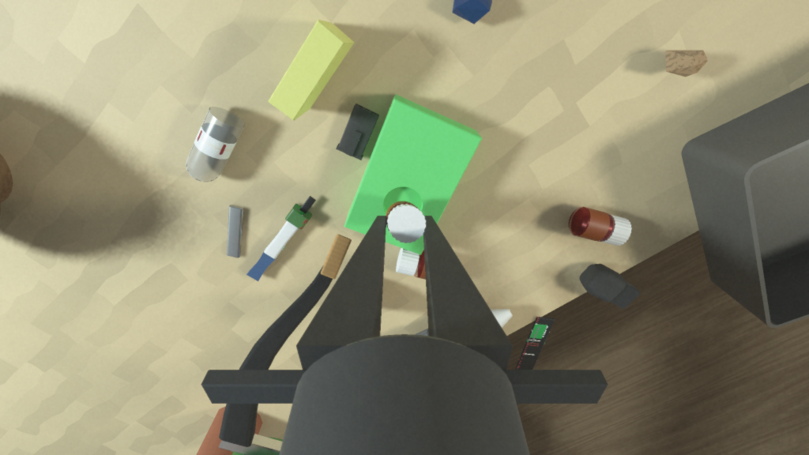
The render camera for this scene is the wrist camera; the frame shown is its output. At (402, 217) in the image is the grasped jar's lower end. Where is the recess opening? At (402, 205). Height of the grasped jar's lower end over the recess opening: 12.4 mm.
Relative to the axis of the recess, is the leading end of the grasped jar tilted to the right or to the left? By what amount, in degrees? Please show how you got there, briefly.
Leading end at (402, 217)
30 mm back along its center line: (406, 223)
If it were straight, that would be at (402, 242)
The difference has a component of 4.1 px to the right
At about 1.93 px/mm, that's 4.1 / 1.93 = 2.1 mm
Its back end leans asin(2.1 / 30) = 4° that way, so its leading end points to the left
Answer: left, 4°
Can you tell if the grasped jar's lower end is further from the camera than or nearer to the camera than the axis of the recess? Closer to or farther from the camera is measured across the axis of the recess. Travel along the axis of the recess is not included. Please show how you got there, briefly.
Leading end at (402, 217), recess at (402, 205)
Gap along the axis ≈ 12.4 mm
Pushed straight in, it lands at (402, 209)
Its miss has a component of 3.8 px further from the camera
Scale that way ≈ 1.46 px/mm
Offset = 3.8 / 1.46 = 2.6 mm
Answer: further
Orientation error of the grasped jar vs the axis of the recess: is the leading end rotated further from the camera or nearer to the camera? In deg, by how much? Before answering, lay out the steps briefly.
If it were straight, the grasped jar would be seen about 26° from end-on
It's seen about 7° from end-on
Its back end leans 26 - 7 = 19° nearer to the camera, so its leading end points further from the camera
Answer: further, 19°
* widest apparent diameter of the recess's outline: 39 px
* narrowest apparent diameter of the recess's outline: 36 px
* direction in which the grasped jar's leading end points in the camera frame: [-0.08, -0.13, 0.99]
